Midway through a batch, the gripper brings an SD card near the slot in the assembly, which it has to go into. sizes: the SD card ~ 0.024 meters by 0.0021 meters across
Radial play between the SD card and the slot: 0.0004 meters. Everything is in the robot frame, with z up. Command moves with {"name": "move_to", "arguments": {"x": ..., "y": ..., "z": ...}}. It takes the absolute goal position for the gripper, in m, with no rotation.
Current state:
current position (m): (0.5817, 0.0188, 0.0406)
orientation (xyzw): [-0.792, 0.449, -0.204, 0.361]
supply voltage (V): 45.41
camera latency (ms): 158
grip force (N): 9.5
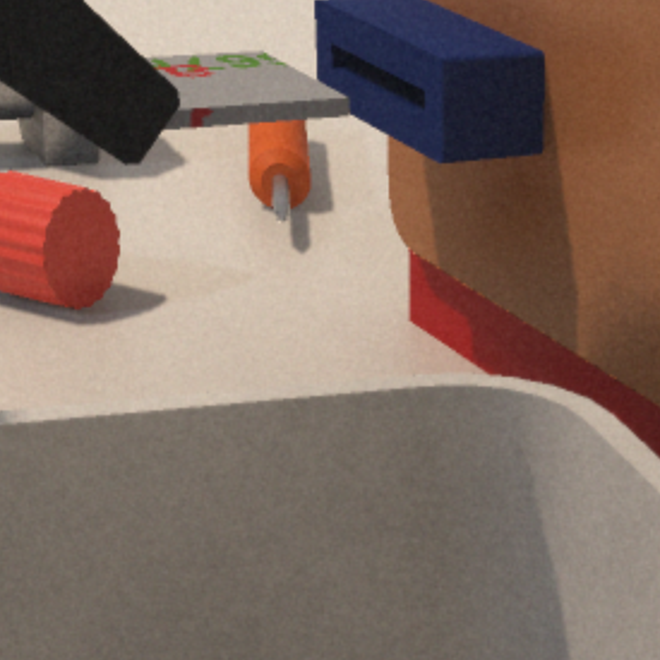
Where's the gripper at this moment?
(0.5817, 0.0188, 0.0406)

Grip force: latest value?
9.5 N

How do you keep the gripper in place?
{"name": "move_to", "arguments": {"x": 0.5817, "y": 0.0188, "z": 0.0406}}
